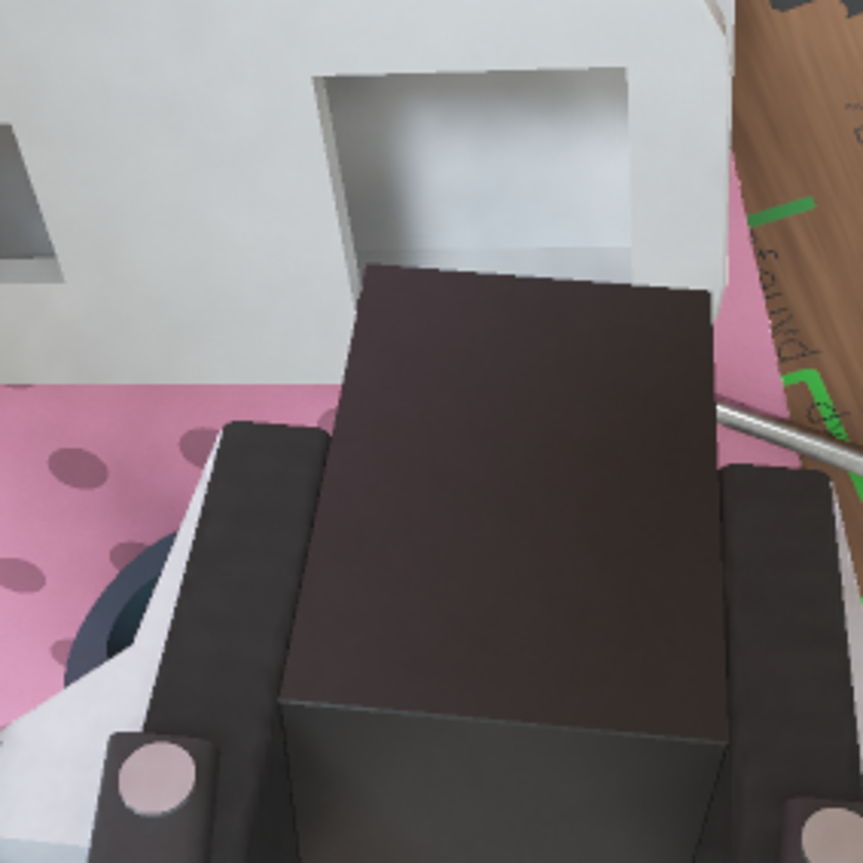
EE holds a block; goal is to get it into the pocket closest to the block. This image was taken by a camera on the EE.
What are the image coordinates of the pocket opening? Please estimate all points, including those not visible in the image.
[480, 198]
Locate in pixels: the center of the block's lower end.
[528, 391]
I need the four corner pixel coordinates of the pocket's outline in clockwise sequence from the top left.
[311, 76], [627, 66], [632, 309], [354, 311]
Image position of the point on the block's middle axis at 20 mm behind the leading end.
[513, 578]
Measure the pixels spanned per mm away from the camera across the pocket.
7.8
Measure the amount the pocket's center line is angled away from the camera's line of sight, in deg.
37.4
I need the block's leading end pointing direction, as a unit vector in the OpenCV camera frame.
[0.09, -0.70, 0.71]
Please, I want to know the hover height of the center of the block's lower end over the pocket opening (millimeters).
26.7
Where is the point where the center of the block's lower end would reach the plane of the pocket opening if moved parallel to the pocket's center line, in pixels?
[543, 207]
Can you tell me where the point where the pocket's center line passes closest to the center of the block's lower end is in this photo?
[455, 380]
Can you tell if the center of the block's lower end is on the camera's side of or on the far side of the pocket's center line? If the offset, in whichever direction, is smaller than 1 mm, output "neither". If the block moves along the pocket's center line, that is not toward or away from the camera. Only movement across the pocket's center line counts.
neither
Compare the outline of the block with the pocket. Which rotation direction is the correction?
Counterclockwise
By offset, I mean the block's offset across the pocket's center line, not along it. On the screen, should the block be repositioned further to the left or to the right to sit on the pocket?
It should be repositioned further to the left.
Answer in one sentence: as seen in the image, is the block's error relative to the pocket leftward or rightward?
Its error is rightward.
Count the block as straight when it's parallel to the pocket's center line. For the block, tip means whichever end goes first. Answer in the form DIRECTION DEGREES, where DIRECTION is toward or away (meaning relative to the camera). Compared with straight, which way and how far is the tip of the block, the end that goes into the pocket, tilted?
toward 3.5
